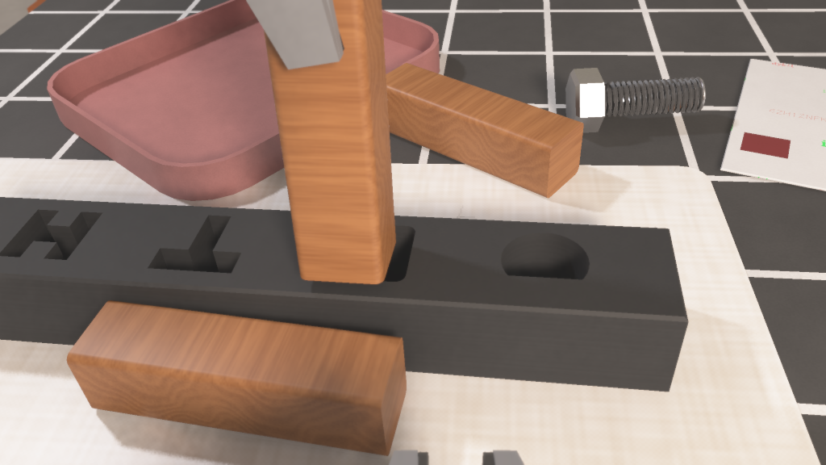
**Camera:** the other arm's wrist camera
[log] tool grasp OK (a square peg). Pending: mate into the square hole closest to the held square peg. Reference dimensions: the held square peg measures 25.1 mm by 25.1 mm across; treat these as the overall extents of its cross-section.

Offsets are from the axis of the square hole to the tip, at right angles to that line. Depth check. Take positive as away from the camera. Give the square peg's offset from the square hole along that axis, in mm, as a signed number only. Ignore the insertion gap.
-5
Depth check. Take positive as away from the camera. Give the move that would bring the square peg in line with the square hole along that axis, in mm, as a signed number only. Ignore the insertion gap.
+5
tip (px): [349, 257]
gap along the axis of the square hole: 3 mm
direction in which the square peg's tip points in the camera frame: [0.04, 0.85, 0.53]
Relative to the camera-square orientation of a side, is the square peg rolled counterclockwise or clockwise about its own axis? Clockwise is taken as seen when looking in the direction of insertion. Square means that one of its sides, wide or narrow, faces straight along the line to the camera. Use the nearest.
clockwise
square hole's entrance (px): [369, 250]
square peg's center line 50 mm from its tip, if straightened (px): [328, 113]
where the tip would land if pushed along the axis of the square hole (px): [350, 264]
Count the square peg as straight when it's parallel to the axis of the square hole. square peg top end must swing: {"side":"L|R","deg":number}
{"side":"L","deg":2}
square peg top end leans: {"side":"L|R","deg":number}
{"side":"R","deg":2}
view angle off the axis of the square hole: 49°
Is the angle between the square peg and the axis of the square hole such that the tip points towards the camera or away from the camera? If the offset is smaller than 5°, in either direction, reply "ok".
towards
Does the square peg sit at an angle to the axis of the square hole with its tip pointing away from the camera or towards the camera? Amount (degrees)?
towards, 7°
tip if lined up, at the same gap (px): [368, 244]
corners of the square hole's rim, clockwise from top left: [337, 222], [416, 226], [404, 282], [317, 277]
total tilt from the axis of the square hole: 8°
